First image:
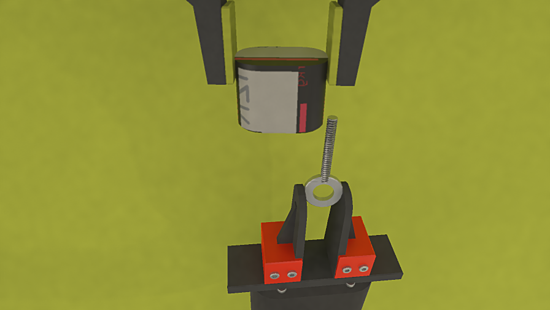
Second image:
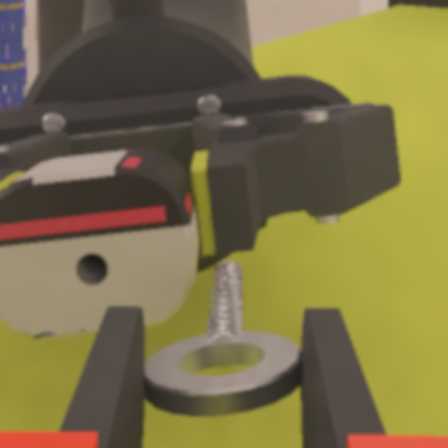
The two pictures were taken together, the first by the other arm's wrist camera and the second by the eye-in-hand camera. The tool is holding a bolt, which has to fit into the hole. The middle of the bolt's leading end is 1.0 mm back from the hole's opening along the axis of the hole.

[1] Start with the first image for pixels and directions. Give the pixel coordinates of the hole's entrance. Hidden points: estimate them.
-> [282, 117]
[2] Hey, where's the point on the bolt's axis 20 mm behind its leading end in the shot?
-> [326, 162]
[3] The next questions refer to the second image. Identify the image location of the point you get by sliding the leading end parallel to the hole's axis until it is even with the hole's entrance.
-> [228, 272]
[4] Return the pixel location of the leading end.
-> [228, 274]
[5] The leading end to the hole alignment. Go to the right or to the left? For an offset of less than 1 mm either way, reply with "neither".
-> left
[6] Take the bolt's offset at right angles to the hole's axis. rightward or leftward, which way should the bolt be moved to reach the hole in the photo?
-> leftward
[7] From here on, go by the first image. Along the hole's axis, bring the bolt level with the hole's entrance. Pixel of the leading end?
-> [332, 114]
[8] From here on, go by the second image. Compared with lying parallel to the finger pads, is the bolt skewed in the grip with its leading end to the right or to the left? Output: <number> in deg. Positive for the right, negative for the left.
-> 1
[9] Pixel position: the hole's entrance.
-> [92, 269]
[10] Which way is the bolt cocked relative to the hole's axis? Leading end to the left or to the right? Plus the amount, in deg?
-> right, 1°
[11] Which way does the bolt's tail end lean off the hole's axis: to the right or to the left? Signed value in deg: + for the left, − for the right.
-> 1
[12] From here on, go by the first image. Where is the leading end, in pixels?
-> [332, 117]
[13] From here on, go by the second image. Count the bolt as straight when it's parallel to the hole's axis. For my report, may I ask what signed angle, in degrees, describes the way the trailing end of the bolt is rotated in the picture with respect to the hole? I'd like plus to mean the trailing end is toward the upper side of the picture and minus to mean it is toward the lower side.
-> -2°
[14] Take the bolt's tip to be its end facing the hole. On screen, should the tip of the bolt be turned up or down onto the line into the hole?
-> down
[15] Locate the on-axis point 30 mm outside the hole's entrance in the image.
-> [54, 336]
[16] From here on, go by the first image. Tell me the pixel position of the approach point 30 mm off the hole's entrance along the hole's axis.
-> [281, 185]
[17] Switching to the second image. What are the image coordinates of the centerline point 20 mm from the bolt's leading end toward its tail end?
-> [225, 323]
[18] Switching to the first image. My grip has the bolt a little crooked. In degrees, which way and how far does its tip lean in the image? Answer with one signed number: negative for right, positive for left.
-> -2°
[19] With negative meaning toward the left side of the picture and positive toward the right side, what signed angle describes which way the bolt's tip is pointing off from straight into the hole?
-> +2°
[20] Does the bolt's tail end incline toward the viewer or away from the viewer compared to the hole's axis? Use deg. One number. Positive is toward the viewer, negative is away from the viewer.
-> -2
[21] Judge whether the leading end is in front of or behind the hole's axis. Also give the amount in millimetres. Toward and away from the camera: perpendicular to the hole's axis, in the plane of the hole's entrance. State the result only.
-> behind, 4.0 mm
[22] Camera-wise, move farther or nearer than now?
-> Nearer
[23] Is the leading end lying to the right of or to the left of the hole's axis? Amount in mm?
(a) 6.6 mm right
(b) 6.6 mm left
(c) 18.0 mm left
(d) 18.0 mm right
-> d
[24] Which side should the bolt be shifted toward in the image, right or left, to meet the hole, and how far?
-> Left, 18.0 mm
